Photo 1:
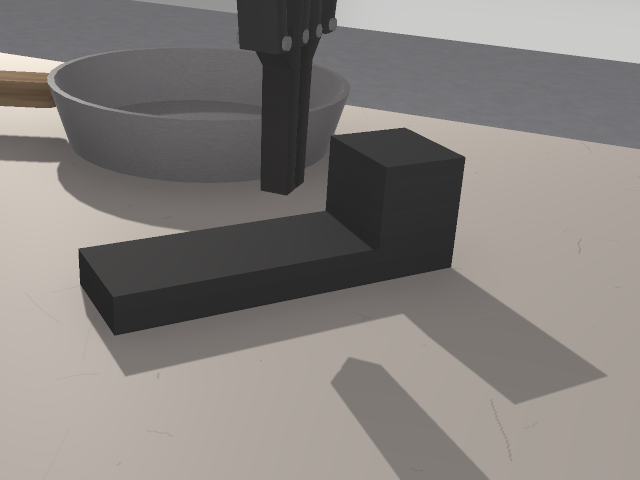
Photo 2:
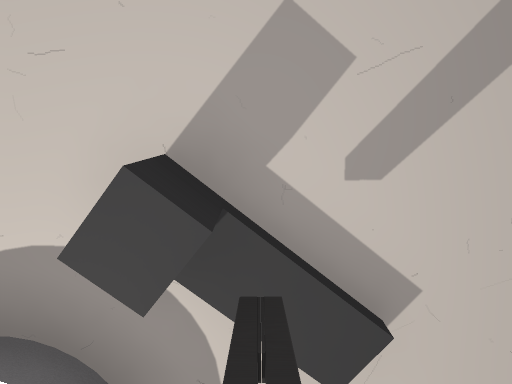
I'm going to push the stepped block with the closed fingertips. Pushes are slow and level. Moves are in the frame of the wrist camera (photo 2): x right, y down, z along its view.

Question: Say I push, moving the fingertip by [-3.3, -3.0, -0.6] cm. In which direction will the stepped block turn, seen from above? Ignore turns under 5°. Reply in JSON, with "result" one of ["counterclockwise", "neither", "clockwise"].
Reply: {"result": "neither"}

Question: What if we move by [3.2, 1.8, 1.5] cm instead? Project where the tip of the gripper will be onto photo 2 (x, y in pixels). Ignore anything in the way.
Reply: [333, 338]

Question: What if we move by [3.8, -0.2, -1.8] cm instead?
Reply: [376, 322]

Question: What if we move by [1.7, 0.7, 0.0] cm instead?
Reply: [304, 326]

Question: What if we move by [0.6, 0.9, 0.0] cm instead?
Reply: [275, 331]
